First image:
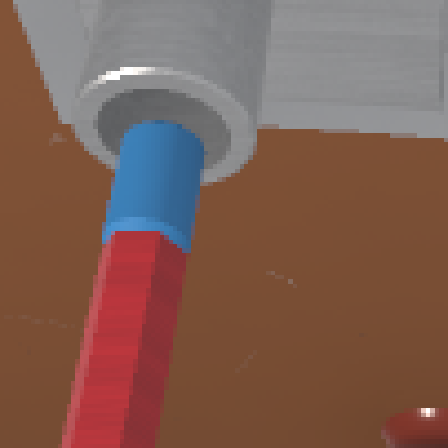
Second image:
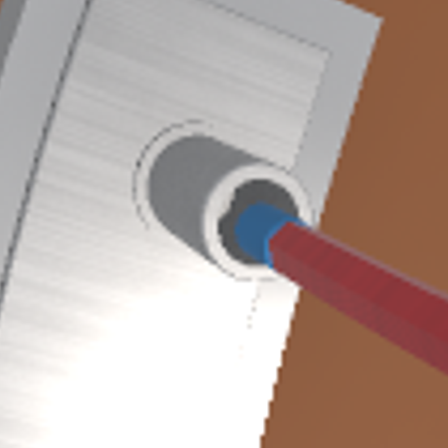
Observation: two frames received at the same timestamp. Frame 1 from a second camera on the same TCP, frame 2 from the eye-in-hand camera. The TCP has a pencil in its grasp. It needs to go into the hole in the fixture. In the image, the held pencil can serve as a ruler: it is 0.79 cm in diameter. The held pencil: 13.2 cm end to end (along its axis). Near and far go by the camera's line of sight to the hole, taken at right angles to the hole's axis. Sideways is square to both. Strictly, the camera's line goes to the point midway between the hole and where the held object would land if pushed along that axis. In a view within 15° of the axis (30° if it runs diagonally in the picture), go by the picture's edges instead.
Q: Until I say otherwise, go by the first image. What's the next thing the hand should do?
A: It's lined up and straight, so guide it straight in.
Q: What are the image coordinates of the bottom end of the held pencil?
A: (165, 140)
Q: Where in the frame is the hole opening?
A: (162, 133)
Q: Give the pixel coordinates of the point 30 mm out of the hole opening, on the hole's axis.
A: (110, 407)
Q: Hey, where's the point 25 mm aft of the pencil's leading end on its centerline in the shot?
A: (122, 366)
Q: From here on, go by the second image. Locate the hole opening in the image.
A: (259, 223)
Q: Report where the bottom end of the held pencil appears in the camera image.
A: (258, 228)
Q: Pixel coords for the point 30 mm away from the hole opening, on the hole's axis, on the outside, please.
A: (348, 271)
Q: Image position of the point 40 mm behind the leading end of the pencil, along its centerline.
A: (386, 300)
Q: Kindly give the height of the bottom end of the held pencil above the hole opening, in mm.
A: 1 mm
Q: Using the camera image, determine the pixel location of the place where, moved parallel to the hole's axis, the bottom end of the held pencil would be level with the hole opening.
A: (254, 226)
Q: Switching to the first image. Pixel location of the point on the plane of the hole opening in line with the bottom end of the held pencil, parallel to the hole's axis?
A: (167, 128)
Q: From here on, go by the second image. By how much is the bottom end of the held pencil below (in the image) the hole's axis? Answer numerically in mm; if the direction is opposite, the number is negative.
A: 1
